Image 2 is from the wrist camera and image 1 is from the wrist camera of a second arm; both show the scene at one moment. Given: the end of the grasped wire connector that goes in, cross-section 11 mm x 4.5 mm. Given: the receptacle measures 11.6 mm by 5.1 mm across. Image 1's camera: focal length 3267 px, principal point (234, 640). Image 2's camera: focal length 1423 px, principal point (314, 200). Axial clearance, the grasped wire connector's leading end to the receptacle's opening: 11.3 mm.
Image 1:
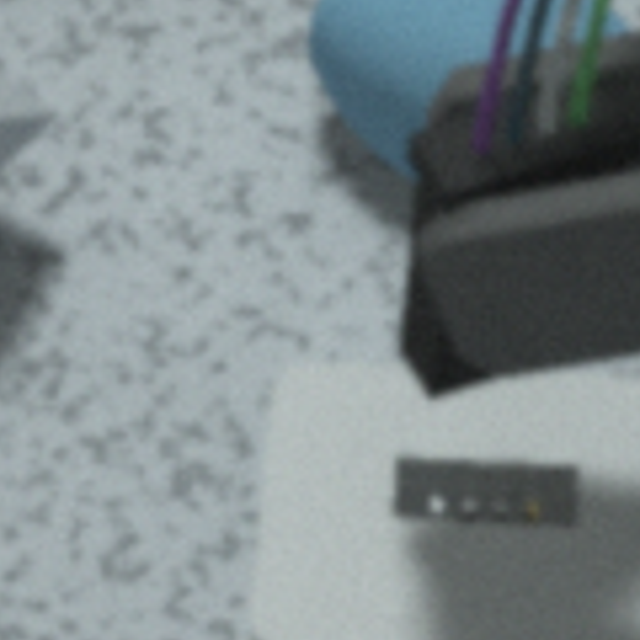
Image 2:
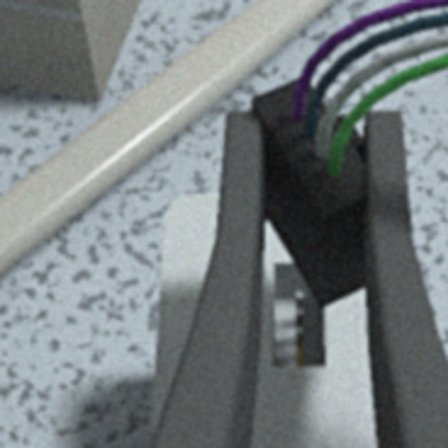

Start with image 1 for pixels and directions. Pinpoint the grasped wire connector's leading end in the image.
(494, 353)
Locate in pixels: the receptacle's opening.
(486, 491)
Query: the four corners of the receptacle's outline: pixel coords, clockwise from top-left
(396, 456), (579, 465), (577, 527), (391, 518)
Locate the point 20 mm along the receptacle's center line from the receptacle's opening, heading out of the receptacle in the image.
(500, 271)
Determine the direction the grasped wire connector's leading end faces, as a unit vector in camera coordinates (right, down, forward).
[-0.04, 0.60, 0.80]
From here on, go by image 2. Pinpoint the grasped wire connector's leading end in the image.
(314, 252)
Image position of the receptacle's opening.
(299, 313)
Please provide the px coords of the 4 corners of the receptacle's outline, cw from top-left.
(273, 262), (325, 262), (325, 366), (271, 366)
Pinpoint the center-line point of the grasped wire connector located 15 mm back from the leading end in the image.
(314, 165)
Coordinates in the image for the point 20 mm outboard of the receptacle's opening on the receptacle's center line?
(297, 199)
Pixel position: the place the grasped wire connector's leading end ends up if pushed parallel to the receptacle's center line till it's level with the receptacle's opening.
(314, 313)
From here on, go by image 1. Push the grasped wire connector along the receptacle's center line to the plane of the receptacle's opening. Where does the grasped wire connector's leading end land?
(486, 473)
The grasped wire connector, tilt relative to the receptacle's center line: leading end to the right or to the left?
Left
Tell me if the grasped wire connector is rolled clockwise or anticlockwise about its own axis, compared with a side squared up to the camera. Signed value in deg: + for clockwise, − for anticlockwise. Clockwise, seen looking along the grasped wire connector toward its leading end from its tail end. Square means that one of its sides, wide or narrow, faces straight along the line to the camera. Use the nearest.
-33
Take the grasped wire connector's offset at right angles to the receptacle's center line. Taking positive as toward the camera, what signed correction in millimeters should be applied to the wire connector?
+1.4 mm
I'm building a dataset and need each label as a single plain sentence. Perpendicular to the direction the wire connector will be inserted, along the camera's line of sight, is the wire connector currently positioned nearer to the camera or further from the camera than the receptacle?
It is positioned further from the camera.
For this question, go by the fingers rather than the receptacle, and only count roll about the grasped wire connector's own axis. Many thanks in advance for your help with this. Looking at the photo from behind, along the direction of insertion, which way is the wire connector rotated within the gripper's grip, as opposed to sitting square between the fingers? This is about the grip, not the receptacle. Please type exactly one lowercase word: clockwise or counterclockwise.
counterclockwise
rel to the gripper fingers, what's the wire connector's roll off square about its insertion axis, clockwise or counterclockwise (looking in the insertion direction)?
counterclockwise
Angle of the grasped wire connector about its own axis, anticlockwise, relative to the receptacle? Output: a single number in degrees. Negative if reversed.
28
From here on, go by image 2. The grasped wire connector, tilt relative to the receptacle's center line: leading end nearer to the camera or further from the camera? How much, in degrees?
Further, 4°
